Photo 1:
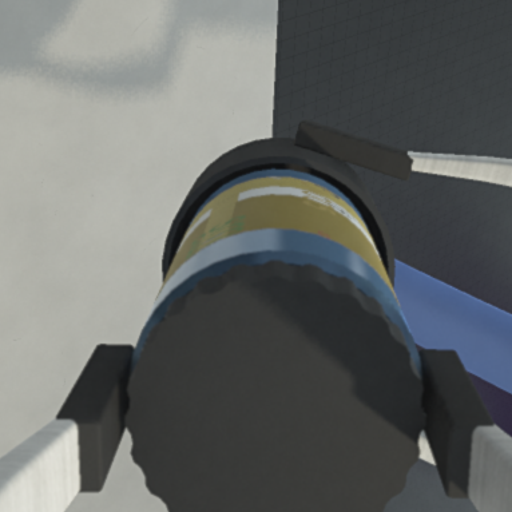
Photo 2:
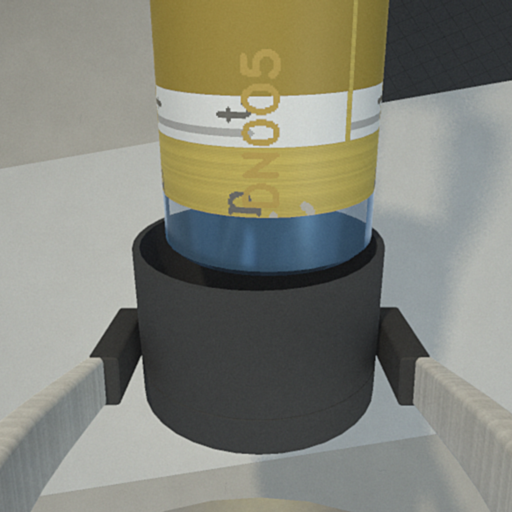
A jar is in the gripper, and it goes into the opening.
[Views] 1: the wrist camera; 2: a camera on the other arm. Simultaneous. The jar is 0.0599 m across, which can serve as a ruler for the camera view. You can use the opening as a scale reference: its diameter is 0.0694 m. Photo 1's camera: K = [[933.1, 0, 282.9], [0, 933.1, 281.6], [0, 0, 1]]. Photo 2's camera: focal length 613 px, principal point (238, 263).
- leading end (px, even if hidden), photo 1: (277, 263)
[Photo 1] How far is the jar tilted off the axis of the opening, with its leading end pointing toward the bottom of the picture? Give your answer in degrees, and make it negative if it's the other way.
0
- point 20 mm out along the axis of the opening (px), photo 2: (257, 173)
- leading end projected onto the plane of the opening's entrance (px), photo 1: (277, 262)
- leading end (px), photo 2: (267, 236)
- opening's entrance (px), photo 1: (278, 272)
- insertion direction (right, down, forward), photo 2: [0.02, 0.92, 0.40]
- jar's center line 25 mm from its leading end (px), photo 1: (277, 284)
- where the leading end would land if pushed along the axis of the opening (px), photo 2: (267, 238)
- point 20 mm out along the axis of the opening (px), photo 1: (278, 290)
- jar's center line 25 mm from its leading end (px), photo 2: (267, 153)
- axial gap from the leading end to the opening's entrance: 0.5 mm
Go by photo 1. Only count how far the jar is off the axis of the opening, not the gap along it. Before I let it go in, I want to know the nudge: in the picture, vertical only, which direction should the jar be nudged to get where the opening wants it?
Down
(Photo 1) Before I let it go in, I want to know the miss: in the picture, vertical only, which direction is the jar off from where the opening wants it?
Up
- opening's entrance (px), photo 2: (257, 239)
